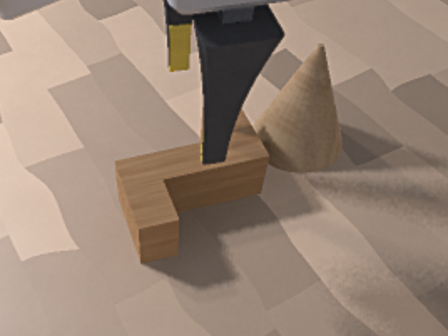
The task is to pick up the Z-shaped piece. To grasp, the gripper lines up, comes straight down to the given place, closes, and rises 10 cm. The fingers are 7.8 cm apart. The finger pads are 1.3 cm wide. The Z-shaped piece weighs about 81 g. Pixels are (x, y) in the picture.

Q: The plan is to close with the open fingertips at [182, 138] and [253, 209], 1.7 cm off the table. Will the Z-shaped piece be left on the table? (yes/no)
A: no
